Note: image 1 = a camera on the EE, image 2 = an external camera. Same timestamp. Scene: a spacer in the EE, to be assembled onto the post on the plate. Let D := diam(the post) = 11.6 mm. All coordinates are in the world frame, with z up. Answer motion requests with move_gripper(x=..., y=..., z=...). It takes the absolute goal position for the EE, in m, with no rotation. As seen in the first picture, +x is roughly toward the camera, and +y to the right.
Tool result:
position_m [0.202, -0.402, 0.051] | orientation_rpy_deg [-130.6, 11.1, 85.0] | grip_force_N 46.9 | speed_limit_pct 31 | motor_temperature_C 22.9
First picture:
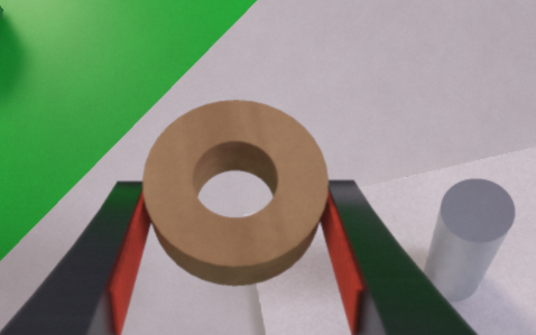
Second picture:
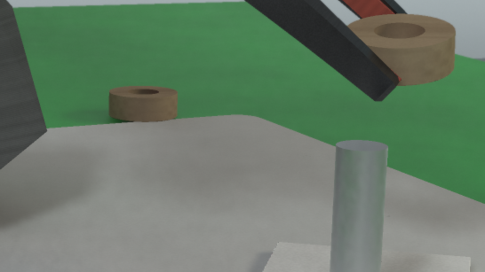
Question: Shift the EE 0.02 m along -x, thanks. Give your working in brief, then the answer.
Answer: Now at [0.202, -0.402, 0.051]
Move by [-0.020, 0.000, 0.000]
x: 0.202 - 0.020 = 0.182
y: -0.402 + 0.000 = -0.402
z: 0.051 + 0.000 = 0.051
=> move_gripper(x=0.182, y=-0.402, z=0.051)
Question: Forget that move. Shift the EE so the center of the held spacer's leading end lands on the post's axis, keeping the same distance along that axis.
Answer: move_gripper(x=0.204, y=-0.364, z=0.051)
